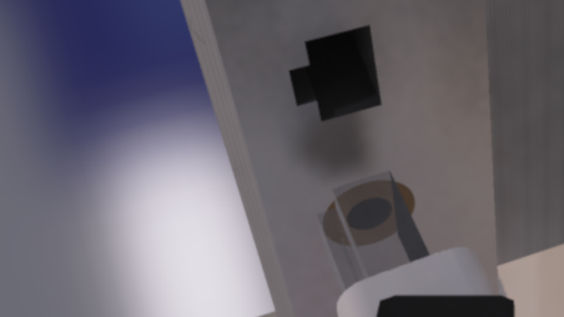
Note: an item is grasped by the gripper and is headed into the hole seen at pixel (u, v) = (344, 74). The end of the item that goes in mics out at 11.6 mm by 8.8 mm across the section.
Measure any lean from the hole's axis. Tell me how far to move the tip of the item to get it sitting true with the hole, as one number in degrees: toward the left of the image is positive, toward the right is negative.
-3°
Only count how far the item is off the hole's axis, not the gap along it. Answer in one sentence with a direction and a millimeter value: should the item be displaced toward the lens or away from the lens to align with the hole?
It should be displaced 15.9 mm toward the lens.
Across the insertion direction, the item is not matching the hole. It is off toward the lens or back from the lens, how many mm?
Back from the lens, 15.9 mm.
